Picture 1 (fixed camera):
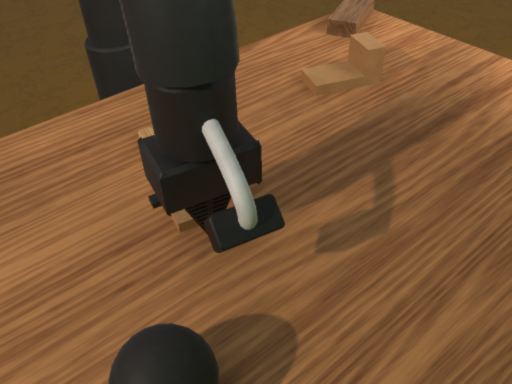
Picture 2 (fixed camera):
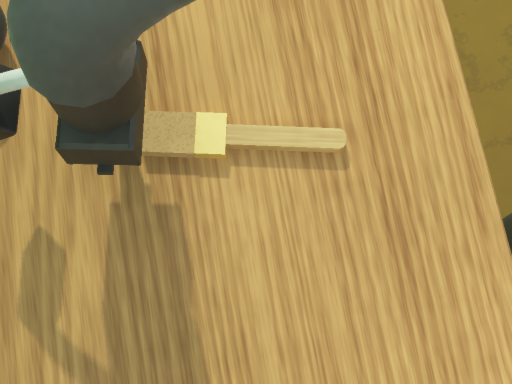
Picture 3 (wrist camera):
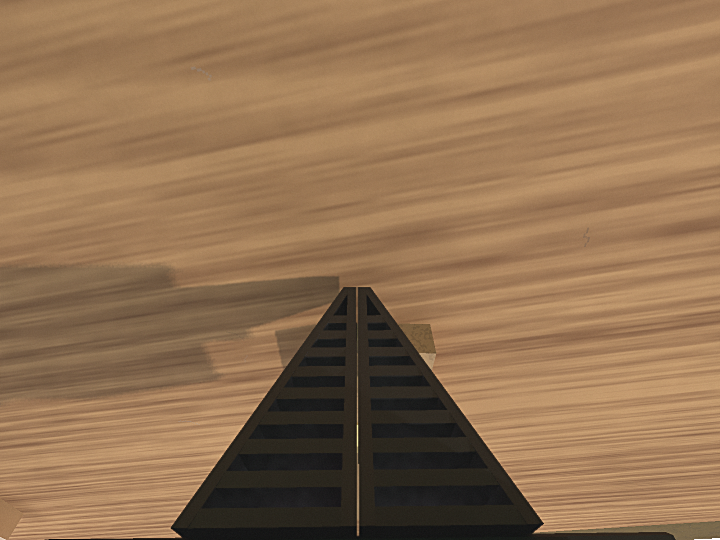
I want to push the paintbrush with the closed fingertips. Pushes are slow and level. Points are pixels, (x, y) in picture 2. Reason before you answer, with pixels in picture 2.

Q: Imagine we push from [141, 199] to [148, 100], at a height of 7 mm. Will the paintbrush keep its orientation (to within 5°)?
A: Center of mass: [228, 136]
Looking along the push, its line passes 71 mm left of the center of mass.
Pushing on the left turns it clockwise.
Answer: No.
